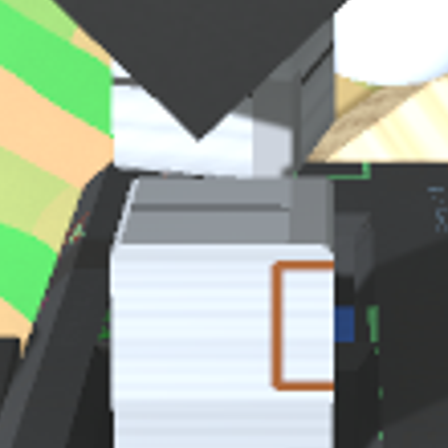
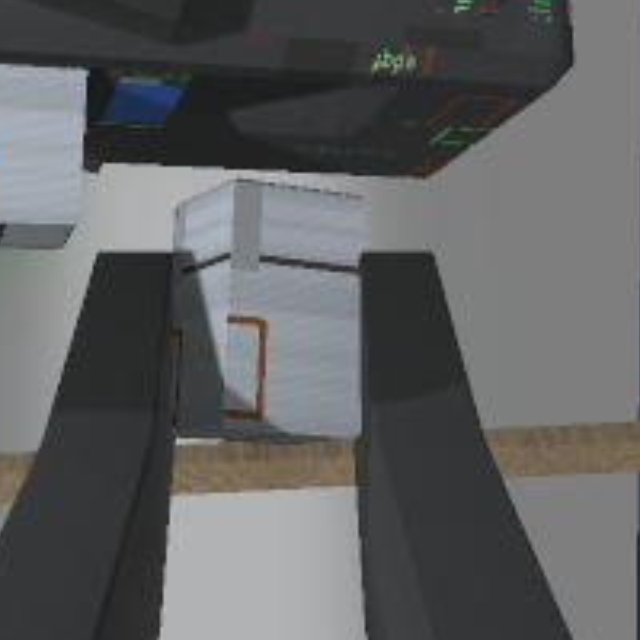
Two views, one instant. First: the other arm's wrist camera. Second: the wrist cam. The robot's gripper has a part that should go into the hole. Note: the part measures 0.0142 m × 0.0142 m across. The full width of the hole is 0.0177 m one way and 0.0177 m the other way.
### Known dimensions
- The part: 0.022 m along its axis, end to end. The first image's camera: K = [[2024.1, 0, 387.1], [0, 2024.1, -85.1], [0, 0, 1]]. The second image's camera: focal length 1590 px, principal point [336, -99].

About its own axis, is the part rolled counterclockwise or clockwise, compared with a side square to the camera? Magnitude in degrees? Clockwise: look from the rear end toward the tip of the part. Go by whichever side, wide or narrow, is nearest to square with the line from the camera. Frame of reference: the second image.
26 degrees clockwise

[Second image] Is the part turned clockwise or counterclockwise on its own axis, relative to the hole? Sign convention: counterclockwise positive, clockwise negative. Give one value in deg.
-14

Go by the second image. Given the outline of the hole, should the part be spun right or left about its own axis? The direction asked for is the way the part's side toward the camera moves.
left

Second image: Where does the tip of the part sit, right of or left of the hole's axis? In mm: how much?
0.6 mm left

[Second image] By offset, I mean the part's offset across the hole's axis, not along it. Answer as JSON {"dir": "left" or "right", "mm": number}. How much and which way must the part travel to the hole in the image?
{"dir": "right", "mm": 0.6}

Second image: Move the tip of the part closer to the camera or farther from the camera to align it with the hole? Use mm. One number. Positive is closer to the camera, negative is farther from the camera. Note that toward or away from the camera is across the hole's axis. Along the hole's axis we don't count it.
-1.5

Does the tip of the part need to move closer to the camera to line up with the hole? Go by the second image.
no

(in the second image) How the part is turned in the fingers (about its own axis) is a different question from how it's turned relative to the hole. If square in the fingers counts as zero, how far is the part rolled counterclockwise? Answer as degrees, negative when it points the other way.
-26

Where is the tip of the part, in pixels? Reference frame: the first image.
[228, 148]

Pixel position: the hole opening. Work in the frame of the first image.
[246, 258]

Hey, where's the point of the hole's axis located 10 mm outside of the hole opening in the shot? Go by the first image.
[245, 140]

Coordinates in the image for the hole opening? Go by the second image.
[276, 108]

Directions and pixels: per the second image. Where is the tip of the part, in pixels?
[269, 199]

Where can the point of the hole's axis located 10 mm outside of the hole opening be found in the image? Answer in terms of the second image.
[275, 205]

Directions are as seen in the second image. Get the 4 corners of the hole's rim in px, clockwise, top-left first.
[206, 79], [383, 90], [338, 133], [176, 124]

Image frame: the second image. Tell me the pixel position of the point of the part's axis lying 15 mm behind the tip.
[263, 354]

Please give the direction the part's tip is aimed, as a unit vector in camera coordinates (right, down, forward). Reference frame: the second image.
[0.03, -0.92, 0.39]

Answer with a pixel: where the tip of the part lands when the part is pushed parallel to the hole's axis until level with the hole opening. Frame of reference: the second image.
[270, 104]

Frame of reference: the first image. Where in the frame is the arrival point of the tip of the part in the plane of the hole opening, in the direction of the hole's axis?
[228, 262]

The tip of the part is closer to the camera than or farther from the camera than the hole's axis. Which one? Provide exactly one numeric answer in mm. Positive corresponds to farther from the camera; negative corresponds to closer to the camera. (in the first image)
-0.9
